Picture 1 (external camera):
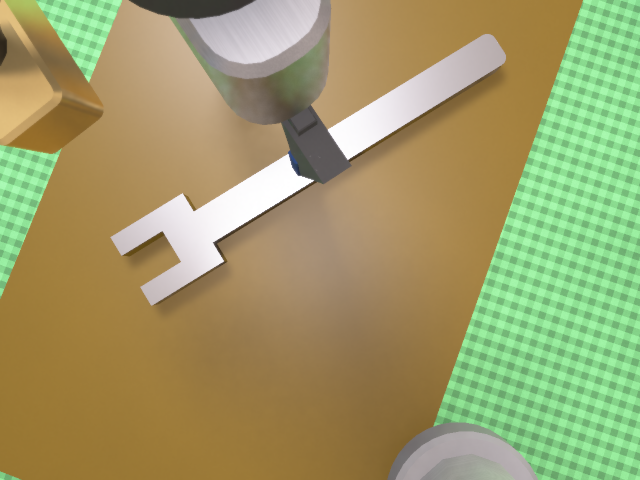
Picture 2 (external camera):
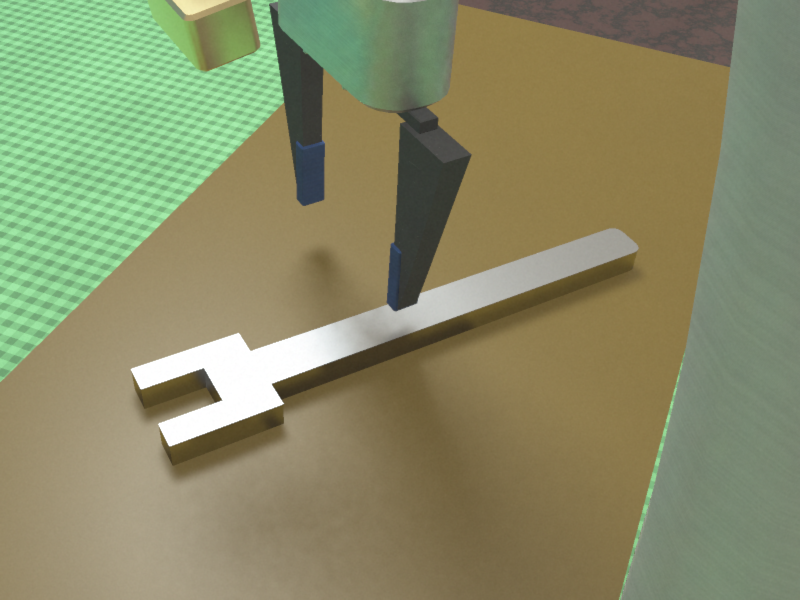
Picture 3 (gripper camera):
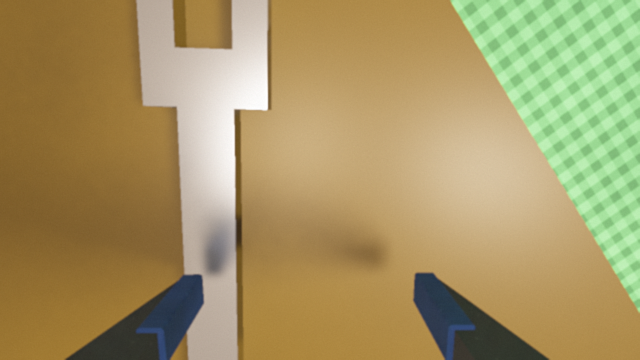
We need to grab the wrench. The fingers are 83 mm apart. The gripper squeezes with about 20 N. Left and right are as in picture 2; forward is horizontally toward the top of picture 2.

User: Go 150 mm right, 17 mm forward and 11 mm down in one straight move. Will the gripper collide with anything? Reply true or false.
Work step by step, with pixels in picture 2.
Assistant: Path of the gripper's tip: [353, 248] to [641, 257]
Height above the table: 25 mm to 14 mm
Nothing is in the way.
Answer: false
